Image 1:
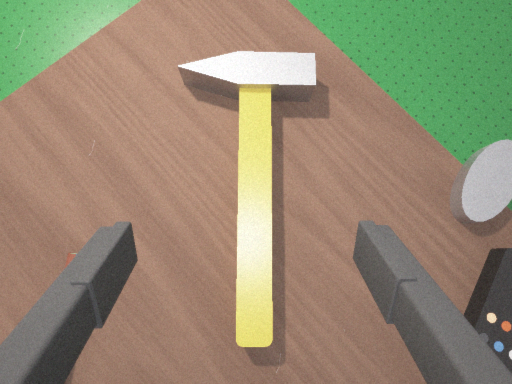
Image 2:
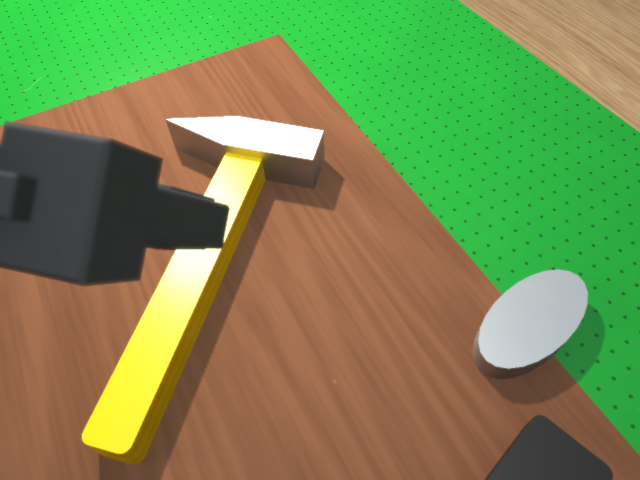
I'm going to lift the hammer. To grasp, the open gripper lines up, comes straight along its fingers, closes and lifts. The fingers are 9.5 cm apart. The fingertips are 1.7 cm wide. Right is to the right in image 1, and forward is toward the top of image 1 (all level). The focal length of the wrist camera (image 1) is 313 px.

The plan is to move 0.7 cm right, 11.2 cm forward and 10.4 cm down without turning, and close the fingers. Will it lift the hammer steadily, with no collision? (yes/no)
yes

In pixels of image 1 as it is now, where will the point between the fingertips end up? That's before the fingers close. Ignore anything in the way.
[255, 109]

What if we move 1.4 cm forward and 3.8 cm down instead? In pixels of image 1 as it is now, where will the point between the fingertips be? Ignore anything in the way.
[246, 218]

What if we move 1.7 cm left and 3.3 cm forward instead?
[208, 166]

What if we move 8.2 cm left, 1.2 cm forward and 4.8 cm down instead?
[104, 223]

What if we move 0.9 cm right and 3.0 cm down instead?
[263, 243]

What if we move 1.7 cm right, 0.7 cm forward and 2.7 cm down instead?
[279, 229]

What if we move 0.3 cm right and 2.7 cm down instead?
[253, 242]

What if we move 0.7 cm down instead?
[246, 241]

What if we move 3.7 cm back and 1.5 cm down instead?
[245, 324]
